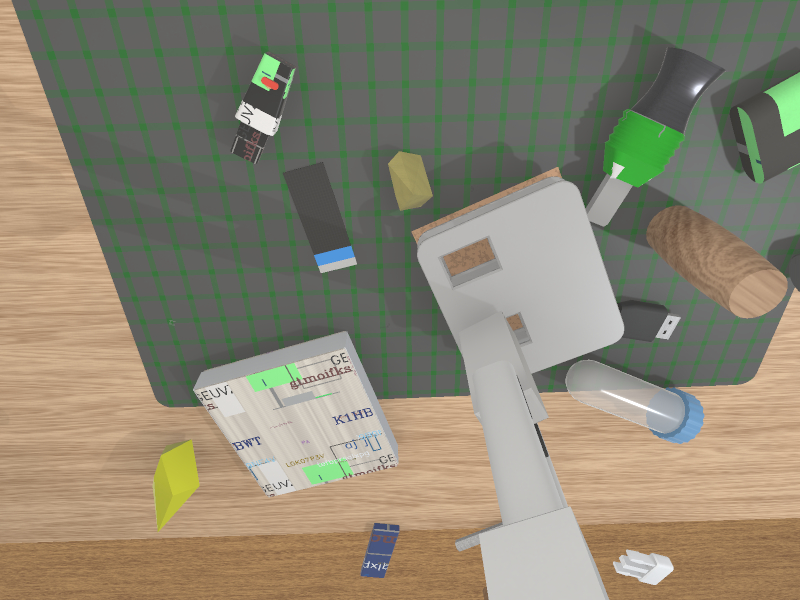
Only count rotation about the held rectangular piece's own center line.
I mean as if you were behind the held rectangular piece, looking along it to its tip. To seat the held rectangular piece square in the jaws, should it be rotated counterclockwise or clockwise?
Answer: Clockwise
